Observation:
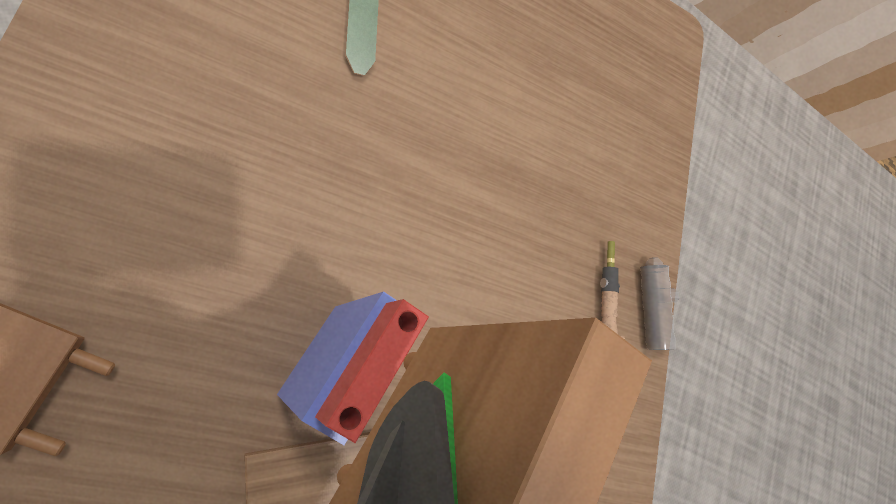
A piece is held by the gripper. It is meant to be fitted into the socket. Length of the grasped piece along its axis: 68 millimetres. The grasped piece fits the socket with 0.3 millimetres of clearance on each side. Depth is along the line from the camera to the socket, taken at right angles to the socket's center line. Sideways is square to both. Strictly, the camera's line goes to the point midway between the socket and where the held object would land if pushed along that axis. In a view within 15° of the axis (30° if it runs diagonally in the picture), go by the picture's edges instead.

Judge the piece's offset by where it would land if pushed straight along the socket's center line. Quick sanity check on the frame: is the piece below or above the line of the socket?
Below
